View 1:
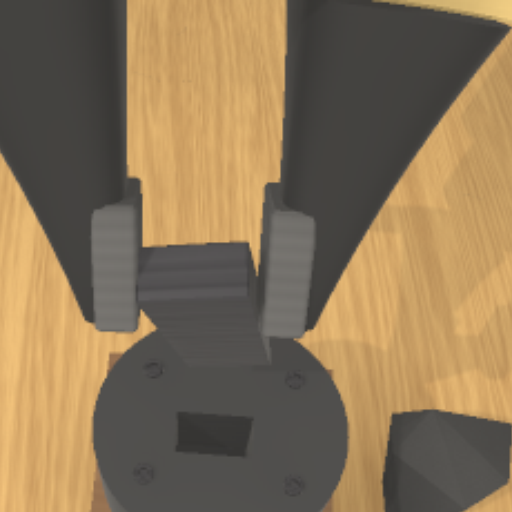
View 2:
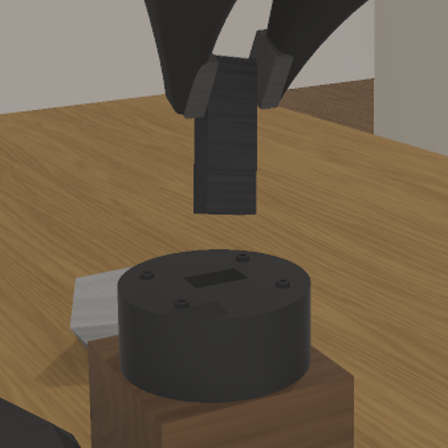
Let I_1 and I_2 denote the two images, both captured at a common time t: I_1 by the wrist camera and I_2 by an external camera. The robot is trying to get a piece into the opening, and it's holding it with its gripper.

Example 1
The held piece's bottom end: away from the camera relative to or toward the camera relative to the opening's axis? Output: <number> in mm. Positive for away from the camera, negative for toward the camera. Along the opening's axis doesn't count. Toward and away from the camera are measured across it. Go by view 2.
-9.1
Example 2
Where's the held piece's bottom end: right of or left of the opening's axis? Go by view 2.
right
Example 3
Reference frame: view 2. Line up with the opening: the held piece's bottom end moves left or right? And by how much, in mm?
left, 3.0 mm
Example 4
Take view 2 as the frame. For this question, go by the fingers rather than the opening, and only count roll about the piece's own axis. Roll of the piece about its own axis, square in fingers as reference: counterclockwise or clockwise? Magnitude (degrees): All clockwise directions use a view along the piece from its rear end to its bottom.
counterclockwise, 2 deg
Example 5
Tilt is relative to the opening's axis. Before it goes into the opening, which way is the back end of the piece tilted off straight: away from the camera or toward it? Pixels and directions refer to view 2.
The back end is tilted 19° away from the camera.
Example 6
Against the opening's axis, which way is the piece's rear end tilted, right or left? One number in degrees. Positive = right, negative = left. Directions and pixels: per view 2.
1
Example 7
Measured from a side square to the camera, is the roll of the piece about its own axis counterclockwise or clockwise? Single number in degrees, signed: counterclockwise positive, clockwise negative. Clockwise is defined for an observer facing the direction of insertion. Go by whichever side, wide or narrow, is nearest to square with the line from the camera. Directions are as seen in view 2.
28
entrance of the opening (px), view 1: (214, 434)
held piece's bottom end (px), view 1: (229, 345)
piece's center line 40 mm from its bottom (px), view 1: (196, 280)
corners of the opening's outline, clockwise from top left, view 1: (177, 411), (254, 417), (252, 457), (173, 451)
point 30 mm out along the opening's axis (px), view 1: (223, 367)
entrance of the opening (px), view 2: (215, 278)
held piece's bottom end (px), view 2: (224, 214)
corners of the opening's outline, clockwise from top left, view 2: (182, 277), (233, 268), (248, 278), (196, 288)
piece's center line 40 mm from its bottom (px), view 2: (226, 72)
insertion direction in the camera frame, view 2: [0.01, 0.99, 0.15]
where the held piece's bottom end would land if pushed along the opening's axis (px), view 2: (226, 289)
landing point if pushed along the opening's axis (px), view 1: (222, 394)
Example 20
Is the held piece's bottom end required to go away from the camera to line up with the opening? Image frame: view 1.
no
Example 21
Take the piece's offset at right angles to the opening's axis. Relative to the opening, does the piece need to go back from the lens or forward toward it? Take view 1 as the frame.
Forward toward the lens, 9.5 mm.
